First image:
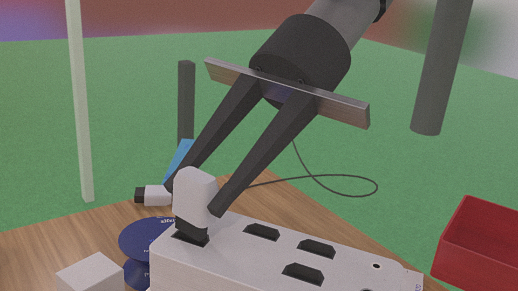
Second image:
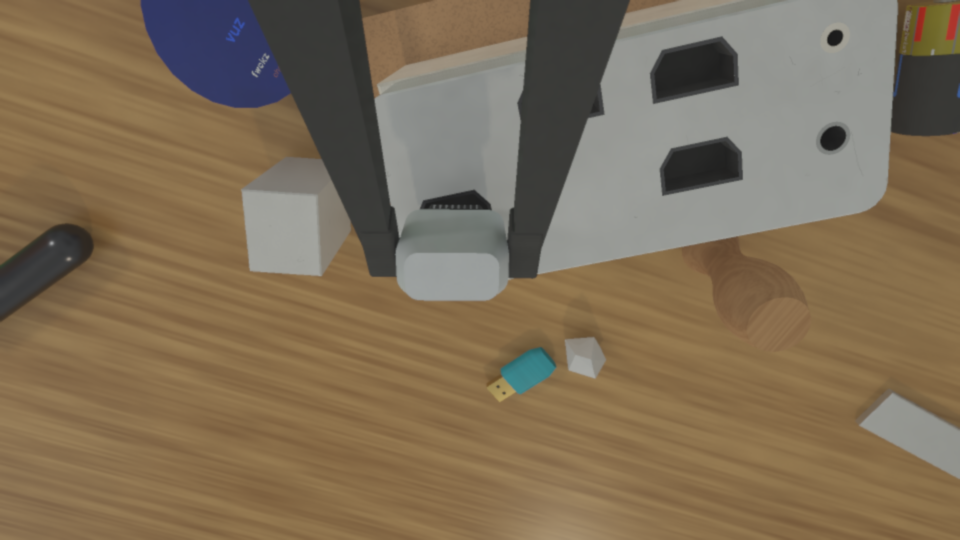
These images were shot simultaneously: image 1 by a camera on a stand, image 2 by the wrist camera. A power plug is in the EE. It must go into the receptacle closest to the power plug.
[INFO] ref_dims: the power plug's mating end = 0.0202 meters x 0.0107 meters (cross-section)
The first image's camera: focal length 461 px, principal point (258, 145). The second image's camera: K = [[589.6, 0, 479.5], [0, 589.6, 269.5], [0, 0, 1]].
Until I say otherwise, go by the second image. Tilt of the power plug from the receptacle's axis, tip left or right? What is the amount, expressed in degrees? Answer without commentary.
left, 2.0°
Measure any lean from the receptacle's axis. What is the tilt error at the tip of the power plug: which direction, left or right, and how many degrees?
Left, 2.0°
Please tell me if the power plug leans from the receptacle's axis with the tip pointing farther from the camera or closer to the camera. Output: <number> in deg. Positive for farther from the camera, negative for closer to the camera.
1.1
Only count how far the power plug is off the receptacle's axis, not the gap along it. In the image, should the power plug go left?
Yes
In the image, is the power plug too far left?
No
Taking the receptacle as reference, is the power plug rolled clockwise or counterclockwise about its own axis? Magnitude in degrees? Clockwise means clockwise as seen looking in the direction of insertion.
clockwise, 13.3°
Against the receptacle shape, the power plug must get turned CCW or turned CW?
CCW
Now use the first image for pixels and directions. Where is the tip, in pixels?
(192, 231)
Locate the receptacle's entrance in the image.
(192, 236)
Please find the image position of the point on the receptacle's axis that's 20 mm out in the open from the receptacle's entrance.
(192, 208)
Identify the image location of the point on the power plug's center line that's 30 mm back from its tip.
(195, 188)
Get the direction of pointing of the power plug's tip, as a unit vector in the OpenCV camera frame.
[-0.12, 0.90, 0.41]
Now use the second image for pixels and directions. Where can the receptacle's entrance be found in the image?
(453, 216)
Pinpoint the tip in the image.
(455, 222)
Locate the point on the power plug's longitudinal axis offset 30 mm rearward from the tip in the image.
(452, 261)
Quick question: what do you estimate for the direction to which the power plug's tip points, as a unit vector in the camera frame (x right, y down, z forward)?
[-0.01, -0.40, 0.92]
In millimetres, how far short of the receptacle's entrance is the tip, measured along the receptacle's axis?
4.4 mm
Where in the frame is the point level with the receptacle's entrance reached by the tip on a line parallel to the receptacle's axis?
(456, 217)
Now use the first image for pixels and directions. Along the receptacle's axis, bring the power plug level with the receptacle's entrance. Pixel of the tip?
(192, 237)
